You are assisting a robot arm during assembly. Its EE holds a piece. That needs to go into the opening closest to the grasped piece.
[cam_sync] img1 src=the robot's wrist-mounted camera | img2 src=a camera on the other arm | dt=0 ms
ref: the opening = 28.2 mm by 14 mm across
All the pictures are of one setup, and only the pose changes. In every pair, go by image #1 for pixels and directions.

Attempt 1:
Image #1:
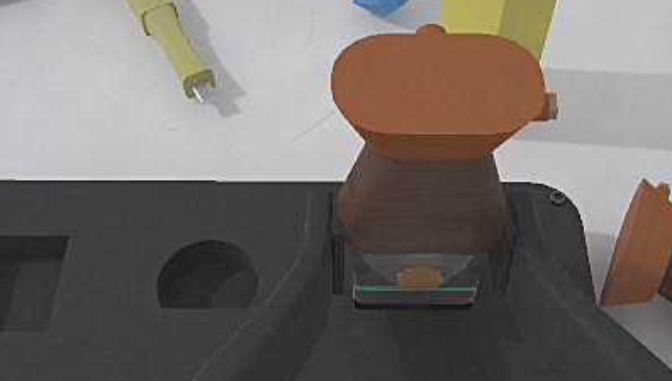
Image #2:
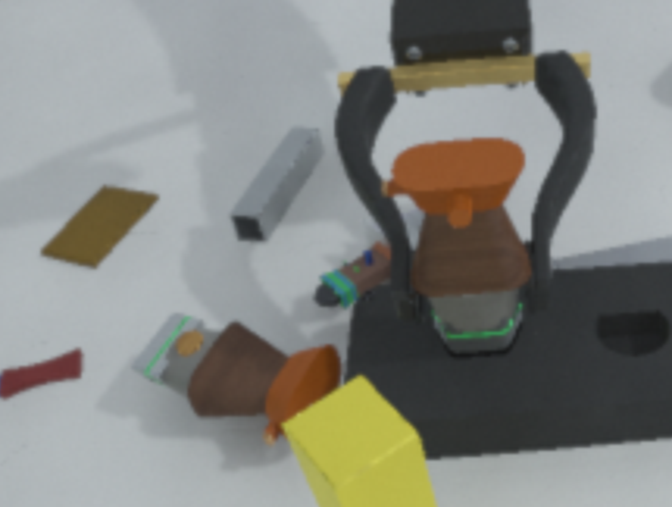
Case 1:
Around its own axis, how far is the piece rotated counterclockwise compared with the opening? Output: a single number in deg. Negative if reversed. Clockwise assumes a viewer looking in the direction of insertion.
0

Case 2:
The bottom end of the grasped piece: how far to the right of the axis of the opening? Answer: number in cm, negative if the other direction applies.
0.00

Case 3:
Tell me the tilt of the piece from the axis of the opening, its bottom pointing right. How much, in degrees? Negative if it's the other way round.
0

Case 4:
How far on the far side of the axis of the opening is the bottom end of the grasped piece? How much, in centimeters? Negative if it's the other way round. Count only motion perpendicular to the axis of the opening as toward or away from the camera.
0.00

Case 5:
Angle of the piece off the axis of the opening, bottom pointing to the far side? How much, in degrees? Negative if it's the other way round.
0

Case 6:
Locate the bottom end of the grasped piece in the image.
(412, 279)

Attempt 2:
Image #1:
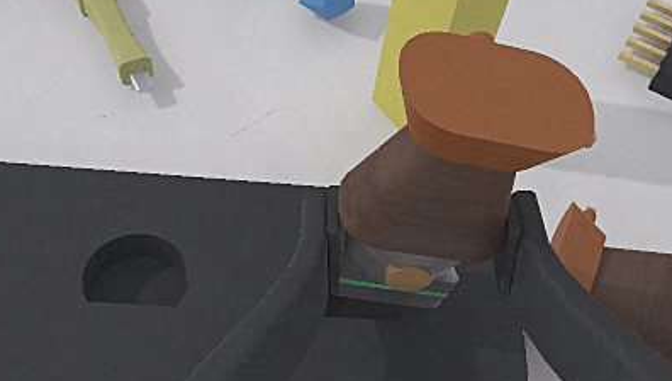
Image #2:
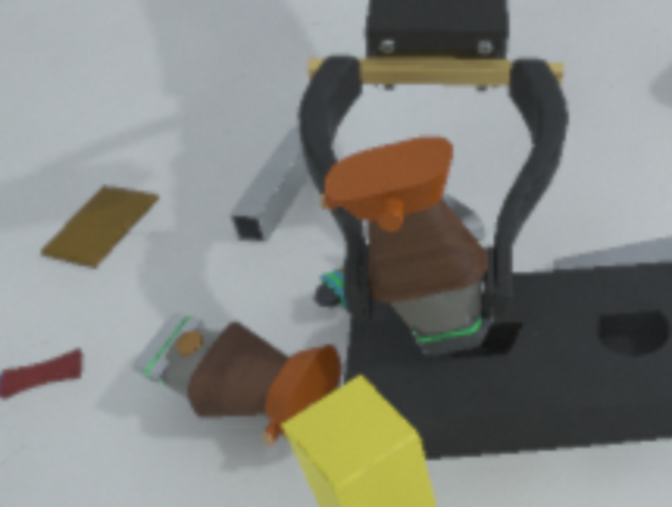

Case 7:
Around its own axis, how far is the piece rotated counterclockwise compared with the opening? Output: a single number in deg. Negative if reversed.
0

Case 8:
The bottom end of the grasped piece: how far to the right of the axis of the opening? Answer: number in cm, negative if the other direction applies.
0.74

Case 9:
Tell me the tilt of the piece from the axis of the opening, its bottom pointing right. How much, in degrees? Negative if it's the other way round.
-9

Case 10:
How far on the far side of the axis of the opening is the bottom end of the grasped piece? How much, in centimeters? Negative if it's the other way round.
0.35

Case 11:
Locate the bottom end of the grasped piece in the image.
(380, 277)

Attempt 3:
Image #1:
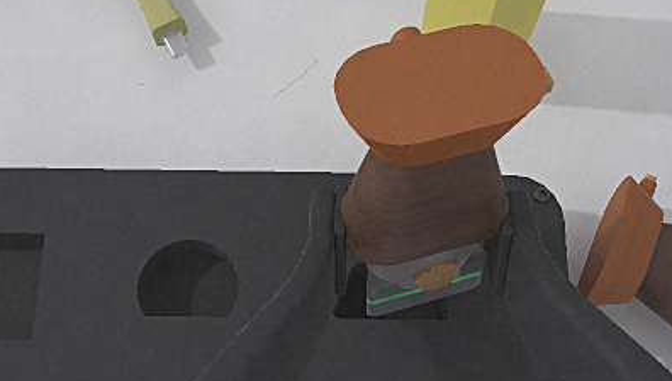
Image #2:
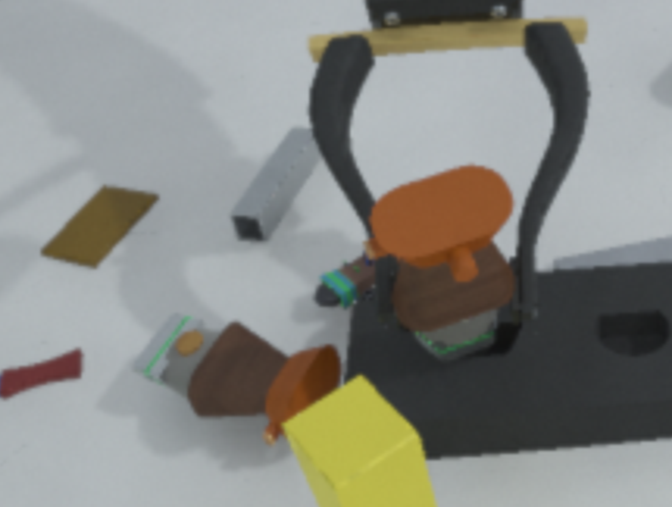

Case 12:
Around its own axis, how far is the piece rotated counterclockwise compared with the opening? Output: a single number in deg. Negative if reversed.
18

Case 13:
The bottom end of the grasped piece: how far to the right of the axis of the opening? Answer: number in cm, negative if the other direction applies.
0.54

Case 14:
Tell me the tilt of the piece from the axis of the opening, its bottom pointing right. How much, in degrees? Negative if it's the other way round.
1

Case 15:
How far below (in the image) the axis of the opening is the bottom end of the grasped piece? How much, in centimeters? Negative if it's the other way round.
-0.17

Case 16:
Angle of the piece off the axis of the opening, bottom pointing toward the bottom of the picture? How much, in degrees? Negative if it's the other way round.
16

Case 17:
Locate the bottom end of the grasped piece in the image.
(415, 279)

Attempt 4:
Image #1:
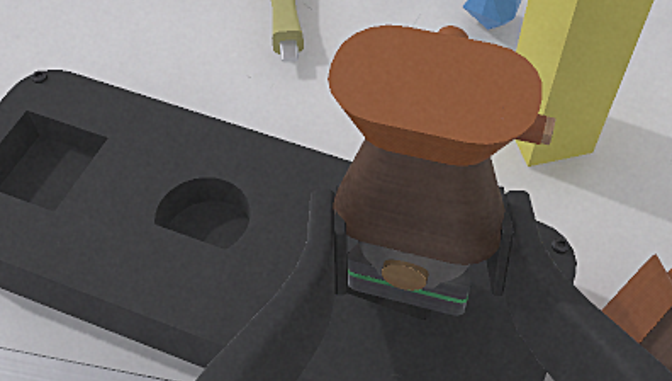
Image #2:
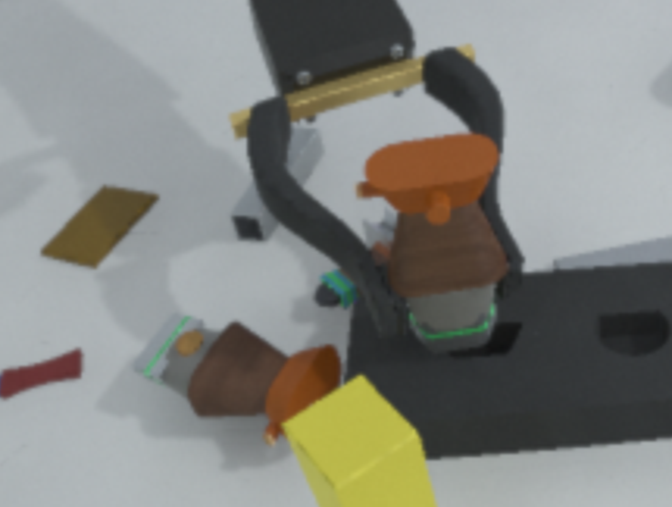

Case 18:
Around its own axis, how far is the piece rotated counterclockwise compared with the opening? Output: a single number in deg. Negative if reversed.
6

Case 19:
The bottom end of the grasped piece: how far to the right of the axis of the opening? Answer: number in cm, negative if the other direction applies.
0.68

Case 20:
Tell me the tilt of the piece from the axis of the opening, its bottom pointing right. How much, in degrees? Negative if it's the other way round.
0

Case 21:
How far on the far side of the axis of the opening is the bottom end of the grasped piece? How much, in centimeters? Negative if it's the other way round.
-0.18

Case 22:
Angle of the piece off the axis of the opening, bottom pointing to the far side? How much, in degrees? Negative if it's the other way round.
0

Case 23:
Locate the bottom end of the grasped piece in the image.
(410, 279)

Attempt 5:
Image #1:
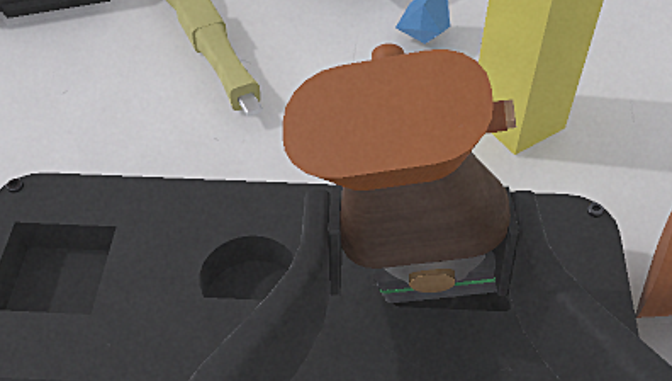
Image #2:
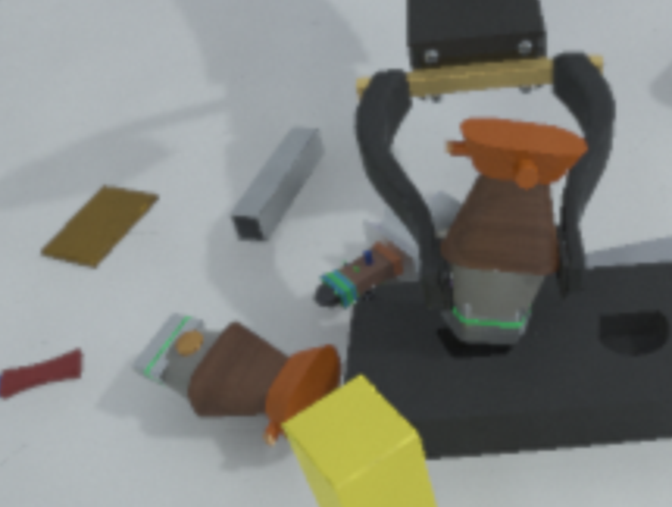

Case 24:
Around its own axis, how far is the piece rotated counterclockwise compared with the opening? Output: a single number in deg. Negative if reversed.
3

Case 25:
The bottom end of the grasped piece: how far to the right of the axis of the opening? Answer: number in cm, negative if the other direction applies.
-0.25

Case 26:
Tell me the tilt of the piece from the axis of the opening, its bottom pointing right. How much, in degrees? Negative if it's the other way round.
12

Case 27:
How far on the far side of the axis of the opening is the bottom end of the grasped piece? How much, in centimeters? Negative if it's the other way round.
0.00

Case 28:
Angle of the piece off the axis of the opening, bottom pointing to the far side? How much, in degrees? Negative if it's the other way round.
13

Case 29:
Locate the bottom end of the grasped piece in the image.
(442, 272)
